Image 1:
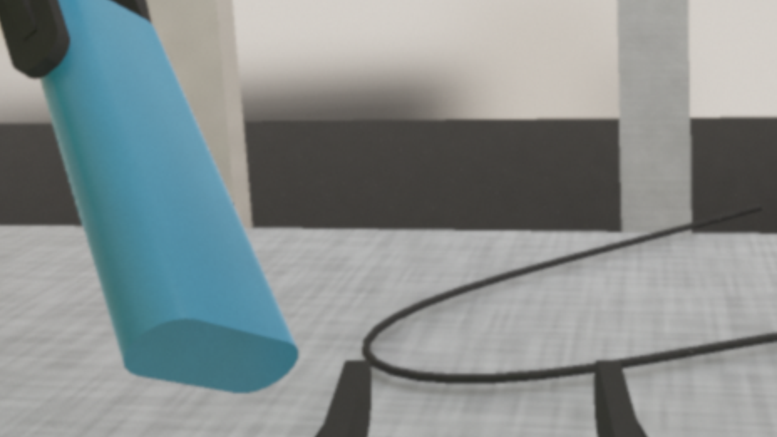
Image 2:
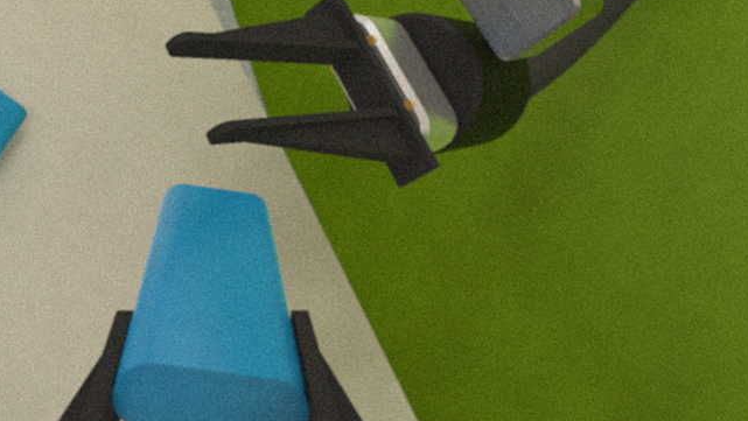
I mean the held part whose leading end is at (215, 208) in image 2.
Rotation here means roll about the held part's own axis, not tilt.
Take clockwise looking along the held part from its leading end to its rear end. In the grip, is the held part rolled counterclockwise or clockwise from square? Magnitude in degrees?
counterclockwise, 9°
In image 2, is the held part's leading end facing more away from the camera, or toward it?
away
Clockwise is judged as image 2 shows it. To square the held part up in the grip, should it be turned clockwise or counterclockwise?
counterclockwise
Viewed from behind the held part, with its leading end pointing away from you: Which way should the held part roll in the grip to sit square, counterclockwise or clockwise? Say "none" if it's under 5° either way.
counterclockwise
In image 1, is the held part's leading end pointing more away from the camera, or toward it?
toward
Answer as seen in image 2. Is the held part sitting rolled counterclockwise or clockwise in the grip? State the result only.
clockwise
